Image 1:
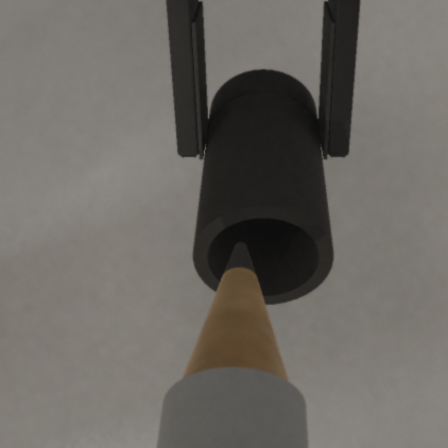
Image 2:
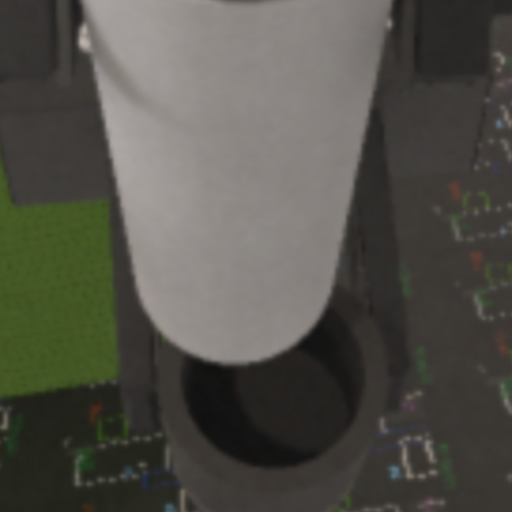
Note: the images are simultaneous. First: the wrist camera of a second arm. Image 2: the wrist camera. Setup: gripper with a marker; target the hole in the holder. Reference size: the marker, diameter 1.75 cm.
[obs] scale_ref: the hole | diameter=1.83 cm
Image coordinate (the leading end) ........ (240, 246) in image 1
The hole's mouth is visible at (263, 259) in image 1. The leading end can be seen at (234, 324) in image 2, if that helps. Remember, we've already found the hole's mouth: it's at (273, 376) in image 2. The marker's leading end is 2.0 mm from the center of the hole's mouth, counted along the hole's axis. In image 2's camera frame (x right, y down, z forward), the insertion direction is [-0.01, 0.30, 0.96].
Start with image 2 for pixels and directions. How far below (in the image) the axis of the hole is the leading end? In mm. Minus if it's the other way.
-5
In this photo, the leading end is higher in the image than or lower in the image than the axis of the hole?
higher
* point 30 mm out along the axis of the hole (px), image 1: (263, 431)
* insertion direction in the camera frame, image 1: [0.00, -0.63, 0.78]
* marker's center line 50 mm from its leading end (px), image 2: (235, 203)
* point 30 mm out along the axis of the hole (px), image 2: (279, 318)
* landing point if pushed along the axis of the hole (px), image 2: (234, 328)
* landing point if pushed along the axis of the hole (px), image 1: (241, 236)
